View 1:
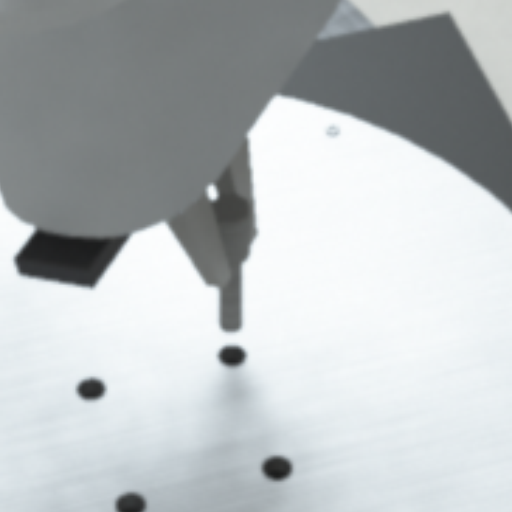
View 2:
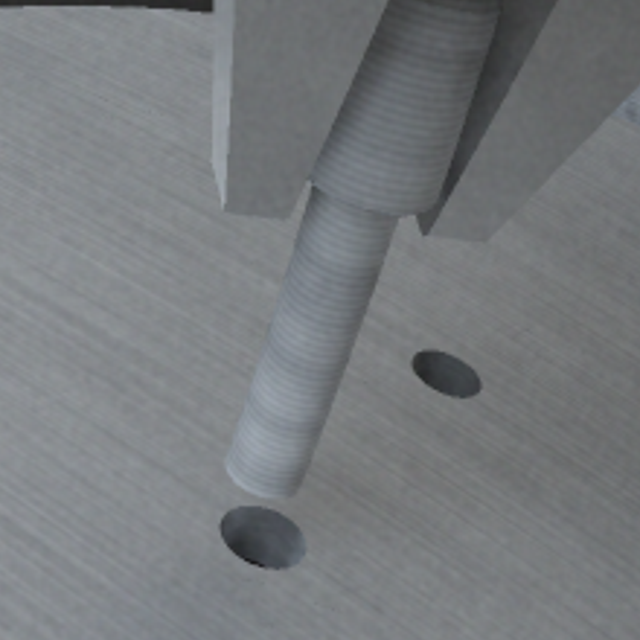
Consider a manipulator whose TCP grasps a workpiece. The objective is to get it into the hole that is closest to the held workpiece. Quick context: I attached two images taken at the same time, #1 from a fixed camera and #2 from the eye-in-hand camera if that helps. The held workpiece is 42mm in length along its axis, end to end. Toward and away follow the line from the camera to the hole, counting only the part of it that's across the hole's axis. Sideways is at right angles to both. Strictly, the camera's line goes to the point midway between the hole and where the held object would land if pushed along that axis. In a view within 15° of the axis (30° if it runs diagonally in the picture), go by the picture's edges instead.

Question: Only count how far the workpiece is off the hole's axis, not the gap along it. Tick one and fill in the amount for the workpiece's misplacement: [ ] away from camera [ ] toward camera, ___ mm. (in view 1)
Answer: Away from camera, 3 mm
